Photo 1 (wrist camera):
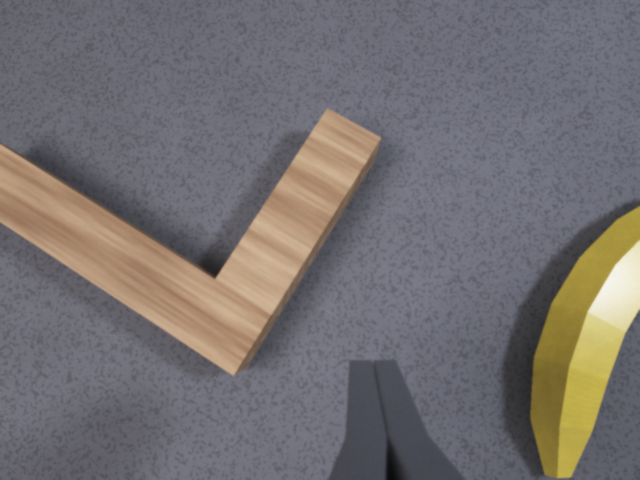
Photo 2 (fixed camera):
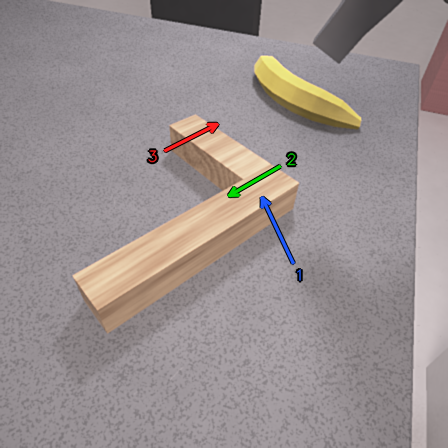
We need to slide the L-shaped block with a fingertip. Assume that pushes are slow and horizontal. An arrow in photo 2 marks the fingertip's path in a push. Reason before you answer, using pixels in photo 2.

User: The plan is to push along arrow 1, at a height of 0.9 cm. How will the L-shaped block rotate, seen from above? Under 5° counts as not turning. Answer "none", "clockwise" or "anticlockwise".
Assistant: Center of mass: (207, 203)
Path: (293, 262) to (262, 198)
Looking along the push, its line passes 4.5 cm right of the center of mass.
Pushing on the right turns it counterclockwise.
Answer: anticlockwise
